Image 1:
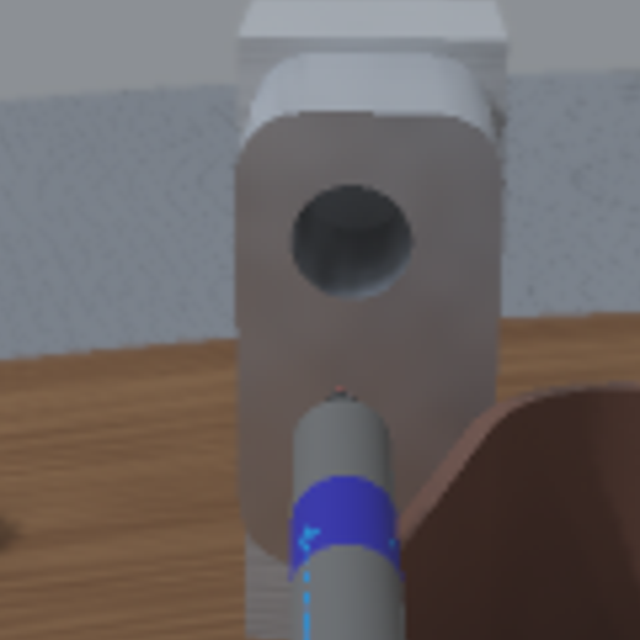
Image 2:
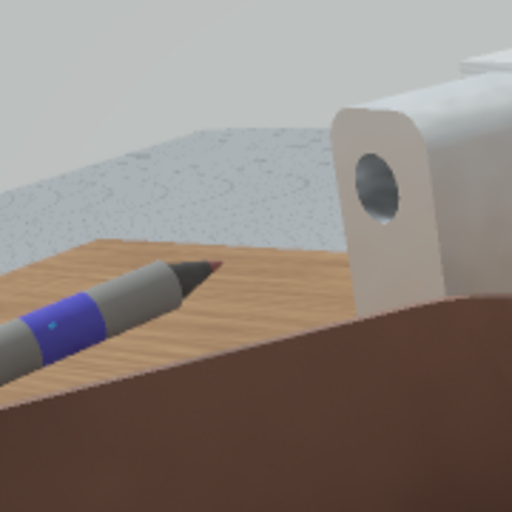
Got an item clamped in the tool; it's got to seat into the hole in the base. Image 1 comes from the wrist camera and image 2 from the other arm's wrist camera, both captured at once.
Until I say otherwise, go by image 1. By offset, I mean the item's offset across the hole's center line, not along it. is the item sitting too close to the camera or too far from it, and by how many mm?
too far from the camera, 5.1 mm
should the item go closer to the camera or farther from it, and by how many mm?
closer to the camera, 5.1 mm
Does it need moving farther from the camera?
No.
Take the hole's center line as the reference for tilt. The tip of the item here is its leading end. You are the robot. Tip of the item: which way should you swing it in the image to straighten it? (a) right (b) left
a
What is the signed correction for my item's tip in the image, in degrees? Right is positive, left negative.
2°
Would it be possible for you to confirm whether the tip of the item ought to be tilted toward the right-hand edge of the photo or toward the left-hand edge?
It ought to be tilted toward the right-hand edge.
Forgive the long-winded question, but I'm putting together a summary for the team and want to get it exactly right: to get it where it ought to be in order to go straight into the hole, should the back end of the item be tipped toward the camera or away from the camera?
Toward
